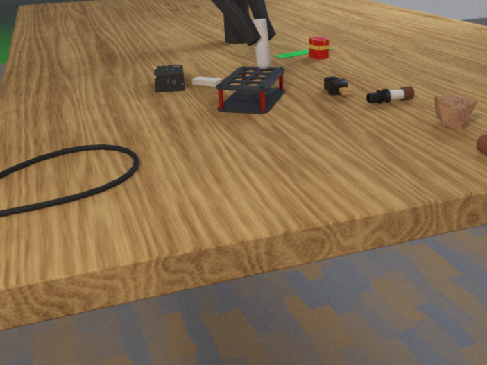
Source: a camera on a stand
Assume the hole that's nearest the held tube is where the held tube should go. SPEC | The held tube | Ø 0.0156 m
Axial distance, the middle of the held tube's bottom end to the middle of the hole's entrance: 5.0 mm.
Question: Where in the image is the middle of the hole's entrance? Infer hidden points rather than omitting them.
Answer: (262, 74)
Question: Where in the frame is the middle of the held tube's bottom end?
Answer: (264, 69)
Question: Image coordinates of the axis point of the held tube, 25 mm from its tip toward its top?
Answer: (262, 46)
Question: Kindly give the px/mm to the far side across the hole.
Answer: 0.2
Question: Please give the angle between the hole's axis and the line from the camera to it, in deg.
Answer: 76
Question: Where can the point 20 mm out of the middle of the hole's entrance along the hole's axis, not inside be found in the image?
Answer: (261, 56)
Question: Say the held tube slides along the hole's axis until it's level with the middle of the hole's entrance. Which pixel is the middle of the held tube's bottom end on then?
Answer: (264, 73)
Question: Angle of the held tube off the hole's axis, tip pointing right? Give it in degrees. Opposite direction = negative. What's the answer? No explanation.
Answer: 5
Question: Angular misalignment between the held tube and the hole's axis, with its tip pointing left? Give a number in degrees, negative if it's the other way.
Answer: -5
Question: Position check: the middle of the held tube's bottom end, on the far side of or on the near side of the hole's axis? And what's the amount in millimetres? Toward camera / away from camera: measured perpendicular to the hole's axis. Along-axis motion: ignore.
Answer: Hard to tell from this view: probably between 12.0 mm to the near side and 7.0 mm to the far side. I'd look again from closer, or from another side.
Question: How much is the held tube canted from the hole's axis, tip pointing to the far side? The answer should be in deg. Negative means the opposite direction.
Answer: -1
